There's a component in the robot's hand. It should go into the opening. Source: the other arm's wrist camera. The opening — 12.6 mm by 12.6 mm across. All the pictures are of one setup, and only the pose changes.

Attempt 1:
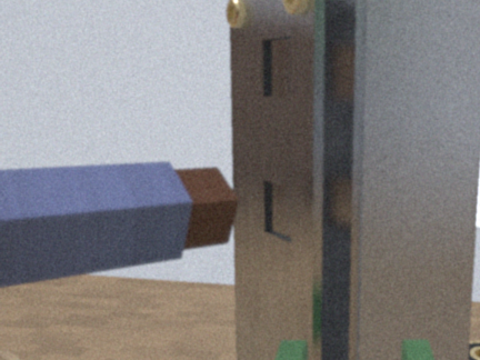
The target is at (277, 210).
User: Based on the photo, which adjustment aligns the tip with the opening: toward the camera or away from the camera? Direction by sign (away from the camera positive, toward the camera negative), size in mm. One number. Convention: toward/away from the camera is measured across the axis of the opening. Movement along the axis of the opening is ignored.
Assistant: 0.7
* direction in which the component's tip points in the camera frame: [0.79, -0.09, 0.60]

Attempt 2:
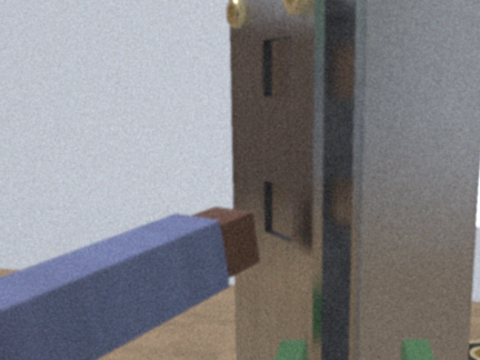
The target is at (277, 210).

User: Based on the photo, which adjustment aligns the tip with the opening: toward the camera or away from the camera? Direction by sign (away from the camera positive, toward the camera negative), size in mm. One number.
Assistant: -3.6
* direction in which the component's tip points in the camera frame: [0.56, -0.28, 0.78]

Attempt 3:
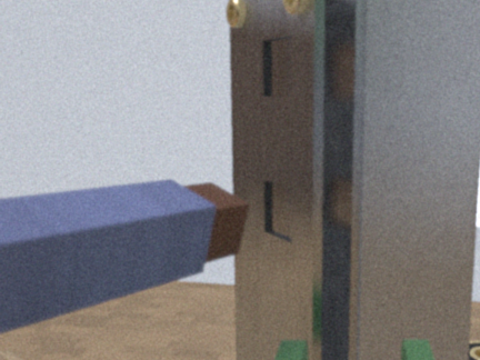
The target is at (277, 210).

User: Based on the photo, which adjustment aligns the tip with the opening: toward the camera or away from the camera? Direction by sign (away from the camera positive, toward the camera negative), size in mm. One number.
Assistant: -0.1
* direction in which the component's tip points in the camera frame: [0.56, -0.12, 0.82]

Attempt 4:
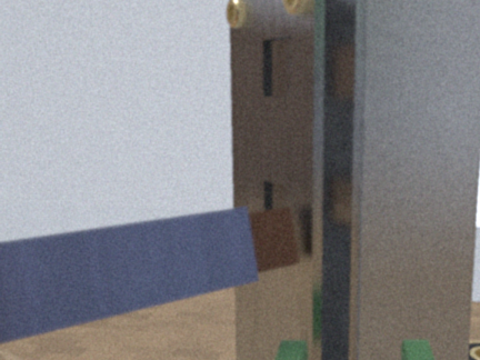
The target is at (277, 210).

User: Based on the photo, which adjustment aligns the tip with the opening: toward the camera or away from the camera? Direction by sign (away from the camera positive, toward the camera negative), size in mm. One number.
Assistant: 7.3
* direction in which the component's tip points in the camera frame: [0.78, -0.12, 0.62]

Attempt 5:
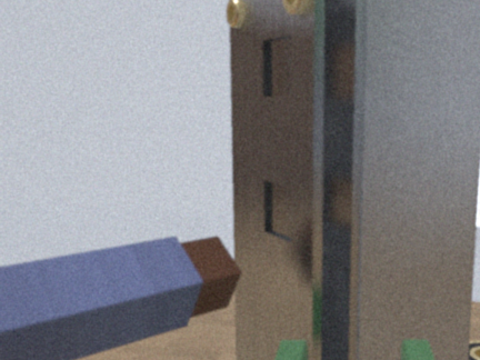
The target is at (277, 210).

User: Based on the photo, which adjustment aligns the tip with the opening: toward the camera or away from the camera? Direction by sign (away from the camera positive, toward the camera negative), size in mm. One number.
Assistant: -9.4
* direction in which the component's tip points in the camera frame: [0.72, -0.11, 0.69]

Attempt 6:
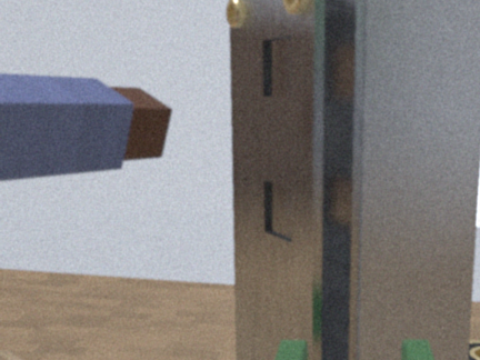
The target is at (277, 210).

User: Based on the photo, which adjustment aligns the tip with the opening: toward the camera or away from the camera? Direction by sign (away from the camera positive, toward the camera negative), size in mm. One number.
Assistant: -15.0
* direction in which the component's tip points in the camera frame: [0.56, -0.13, 0.82]

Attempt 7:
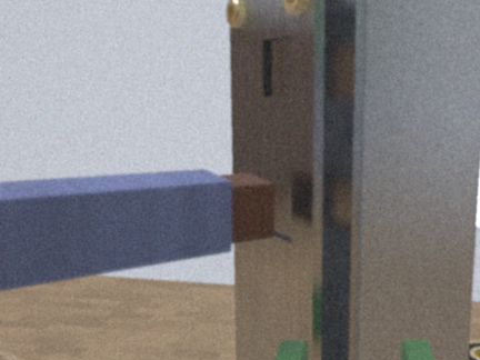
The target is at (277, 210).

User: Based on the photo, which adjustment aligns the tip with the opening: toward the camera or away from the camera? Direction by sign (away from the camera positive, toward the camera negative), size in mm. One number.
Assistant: 3.2
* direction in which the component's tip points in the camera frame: [0.78, -0.09, 0.61]

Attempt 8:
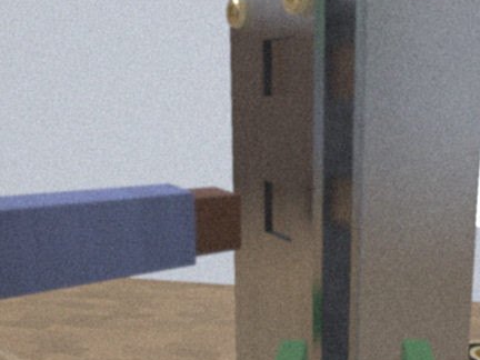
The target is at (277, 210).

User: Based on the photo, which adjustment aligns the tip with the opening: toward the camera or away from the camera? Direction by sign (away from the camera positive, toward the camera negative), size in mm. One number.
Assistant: 0.0
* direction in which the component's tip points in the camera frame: [0.78, -0.09, 0.61]
